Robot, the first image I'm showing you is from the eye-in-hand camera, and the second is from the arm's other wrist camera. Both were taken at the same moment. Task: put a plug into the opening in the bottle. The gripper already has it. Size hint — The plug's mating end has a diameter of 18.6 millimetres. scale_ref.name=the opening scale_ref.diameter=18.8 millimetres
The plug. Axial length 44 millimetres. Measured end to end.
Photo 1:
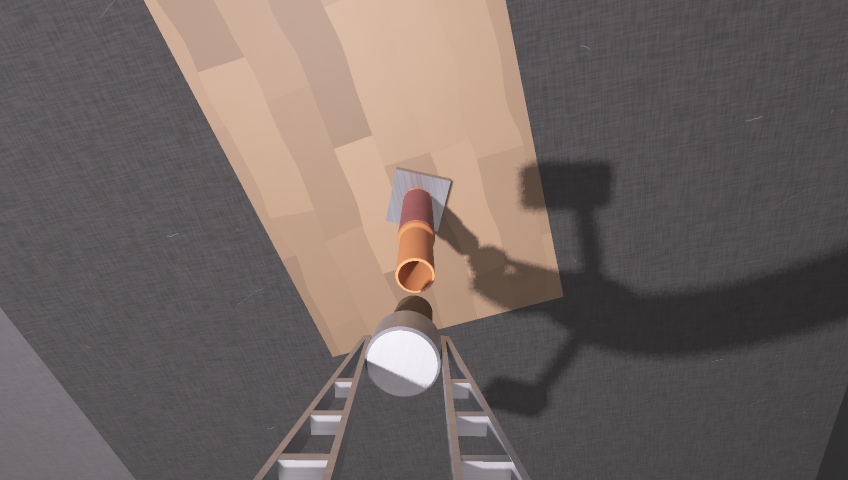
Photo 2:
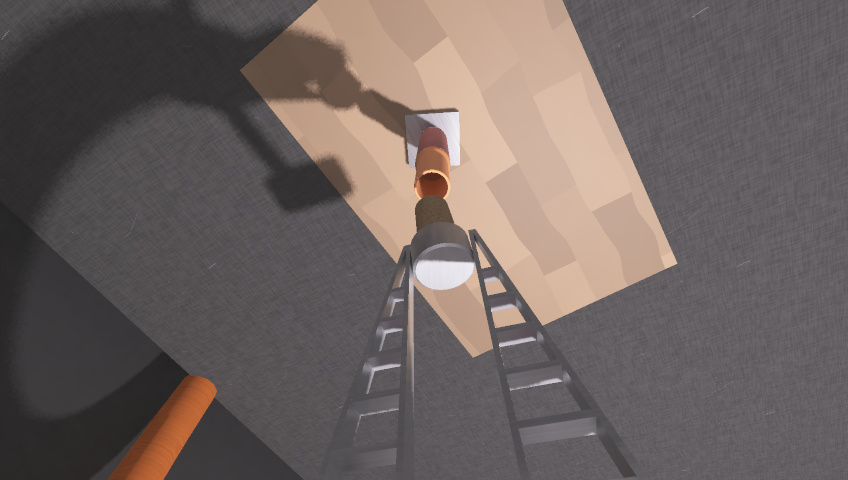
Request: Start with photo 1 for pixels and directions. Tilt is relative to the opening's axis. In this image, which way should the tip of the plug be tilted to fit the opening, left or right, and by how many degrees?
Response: Left, 4.6 degrees
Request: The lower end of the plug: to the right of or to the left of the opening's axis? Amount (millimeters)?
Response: 0.0 mm
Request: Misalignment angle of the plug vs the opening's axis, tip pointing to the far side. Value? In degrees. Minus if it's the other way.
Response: 12.9
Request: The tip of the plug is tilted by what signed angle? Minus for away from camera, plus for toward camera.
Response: -12.9°
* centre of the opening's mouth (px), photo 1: [415, 276]
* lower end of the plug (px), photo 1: [414, 313]
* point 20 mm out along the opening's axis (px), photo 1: [414, 296]
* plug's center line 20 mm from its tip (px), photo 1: [409, 332]
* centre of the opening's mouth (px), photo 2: [432, 187]
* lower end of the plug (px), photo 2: [431, 209]
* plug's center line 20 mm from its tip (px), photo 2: [436, 233]
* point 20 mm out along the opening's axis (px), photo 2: [431, 199]
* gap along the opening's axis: 34.0 mm
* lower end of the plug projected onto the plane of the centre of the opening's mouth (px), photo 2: [432, 187]
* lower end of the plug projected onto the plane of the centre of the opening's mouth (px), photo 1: [415, 276]
